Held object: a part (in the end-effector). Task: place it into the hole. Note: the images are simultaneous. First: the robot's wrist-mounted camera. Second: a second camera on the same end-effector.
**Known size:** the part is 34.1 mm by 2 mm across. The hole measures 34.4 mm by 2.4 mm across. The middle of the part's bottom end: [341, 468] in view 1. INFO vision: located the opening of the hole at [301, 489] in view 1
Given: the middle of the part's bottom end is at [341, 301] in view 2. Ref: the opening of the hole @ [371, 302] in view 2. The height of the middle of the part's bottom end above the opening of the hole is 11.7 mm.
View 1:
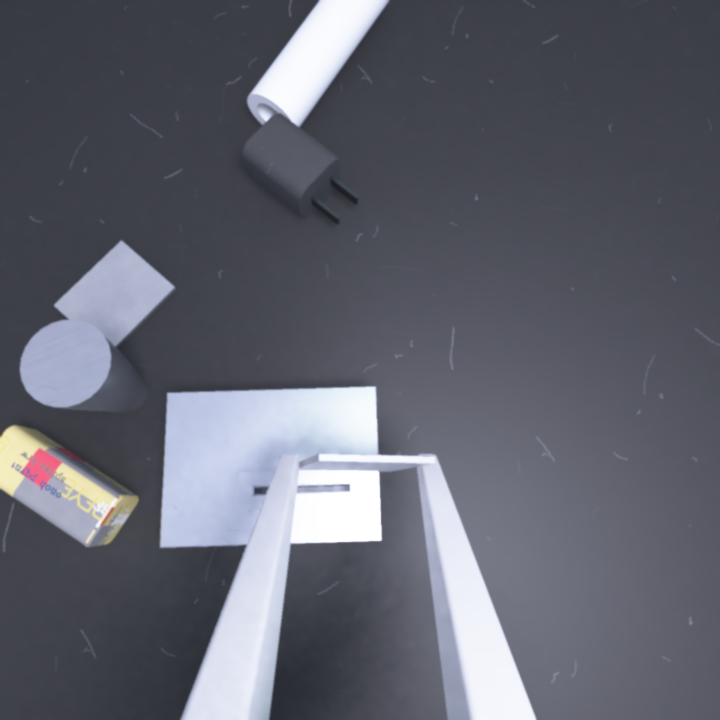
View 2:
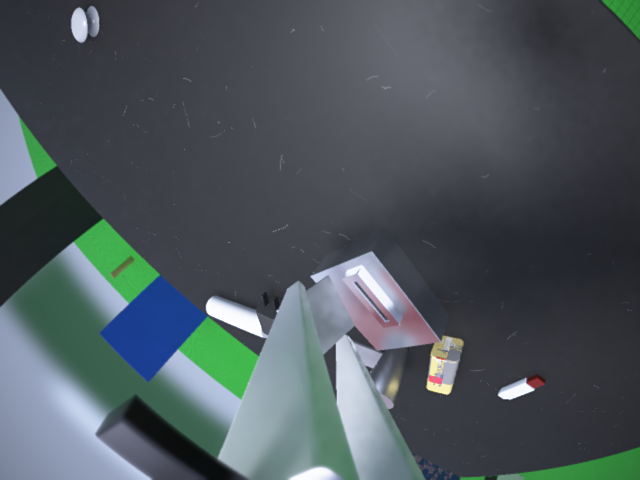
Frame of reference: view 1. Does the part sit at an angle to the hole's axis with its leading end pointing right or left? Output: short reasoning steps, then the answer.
Leading end at [341, 468]
30 mm back along its center line: [367, 461]
If it were straight, that would be at [339, 462]
The difference has a component of 28.2 px right
At about 3.4 px/mm, that's 28.2 / 3.4 = 8.3 mm
Its rear end leans asin(8.3 / 30) = 16° that way, so its leading end points left
So: left
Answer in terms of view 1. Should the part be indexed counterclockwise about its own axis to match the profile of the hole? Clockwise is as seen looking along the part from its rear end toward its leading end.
yes
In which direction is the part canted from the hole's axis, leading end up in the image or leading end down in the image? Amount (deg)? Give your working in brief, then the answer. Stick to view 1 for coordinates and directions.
Leading end at [341, 468]
30 mm back along its center line: [367, 461]
If it were straight, that would be at [339, 462]
The difference has a component of 0.7 px up in the image
At about 3.44 px/mm, that's 0.7 / 3.44 = 0.2 mm
Its rear end leans asin(0.2 / 30) = 0° that way
So: 0°
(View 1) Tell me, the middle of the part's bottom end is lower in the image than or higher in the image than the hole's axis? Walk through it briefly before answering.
Leading end at [341, 468], hole at [301, 489]
Gap along the axis ≈ 11.7 mm
Pushed straight in, it lands at [342, 469]
Its miss has a component of 19.4 px up in the image
Scale that way ≈ 2.82 px/mm
Offset = 19.4 / 2.82 = 6.9 mm
So: higher
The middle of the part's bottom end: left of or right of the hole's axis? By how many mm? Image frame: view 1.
right, 14.8 mm
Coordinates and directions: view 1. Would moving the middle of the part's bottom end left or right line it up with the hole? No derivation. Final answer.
left
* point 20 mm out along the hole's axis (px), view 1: [295, 487]
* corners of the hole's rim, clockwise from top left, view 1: [253, 487], [349, 484], [349, 491], [253, 494]
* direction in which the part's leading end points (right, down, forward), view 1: [-0.28, 0.23, 0.93]
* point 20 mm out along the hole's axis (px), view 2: [358, 326]
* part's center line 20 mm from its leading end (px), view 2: [319, 318]
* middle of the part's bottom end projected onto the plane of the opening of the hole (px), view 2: [349, 287]
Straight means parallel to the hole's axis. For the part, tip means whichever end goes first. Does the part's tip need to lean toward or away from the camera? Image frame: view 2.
It needs to lean toward the camera.
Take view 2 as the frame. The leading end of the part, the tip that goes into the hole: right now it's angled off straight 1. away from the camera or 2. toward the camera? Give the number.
1
